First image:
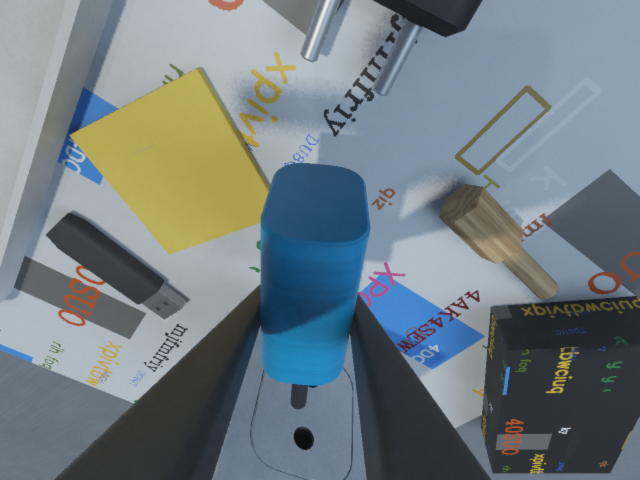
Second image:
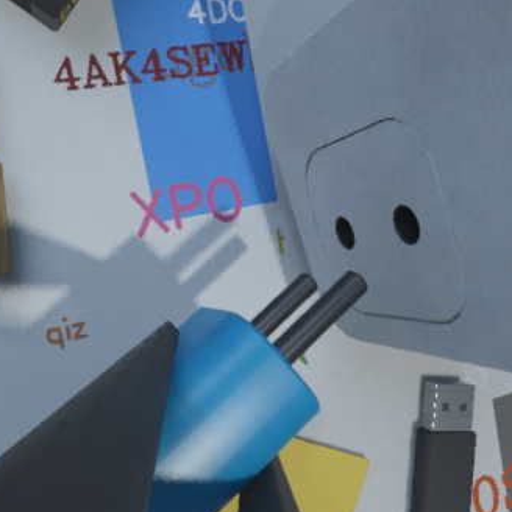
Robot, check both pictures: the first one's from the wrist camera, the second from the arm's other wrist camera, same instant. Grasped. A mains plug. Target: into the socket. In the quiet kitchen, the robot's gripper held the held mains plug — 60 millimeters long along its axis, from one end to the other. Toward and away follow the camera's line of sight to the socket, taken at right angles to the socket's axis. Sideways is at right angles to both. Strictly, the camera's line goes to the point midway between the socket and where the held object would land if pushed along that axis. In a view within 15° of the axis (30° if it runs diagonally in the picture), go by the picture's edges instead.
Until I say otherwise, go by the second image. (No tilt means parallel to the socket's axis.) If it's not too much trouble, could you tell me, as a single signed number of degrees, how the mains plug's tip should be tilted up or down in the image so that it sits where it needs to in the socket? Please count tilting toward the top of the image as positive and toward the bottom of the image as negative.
-22°
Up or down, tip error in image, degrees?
Up 22°
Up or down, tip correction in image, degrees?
Down 22°
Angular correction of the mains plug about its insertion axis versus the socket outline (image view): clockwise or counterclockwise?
clockwise
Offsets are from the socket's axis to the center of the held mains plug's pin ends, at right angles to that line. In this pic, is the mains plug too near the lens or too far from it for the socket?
Too far
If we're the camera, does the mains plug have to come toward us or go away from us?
toward us
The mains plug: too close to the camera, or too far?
Too far
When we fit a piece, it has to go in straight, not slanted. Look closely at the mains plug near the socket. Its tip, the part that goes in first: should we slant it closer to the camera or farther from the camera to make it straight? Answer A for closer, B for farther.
B
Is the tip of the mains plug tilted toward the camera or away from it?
toward
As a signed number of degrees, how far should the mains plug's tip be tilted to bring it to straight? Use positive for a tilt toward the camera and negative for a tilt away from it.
-5°
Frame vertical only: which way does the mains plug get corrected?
Toward the top
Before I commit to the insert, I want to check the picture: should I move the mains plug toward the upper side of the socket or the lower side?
Move it toward the upper side in the picture.
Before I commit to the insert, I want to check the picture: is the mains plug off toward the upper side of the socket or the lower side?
It's off toward the lower side in the picture.
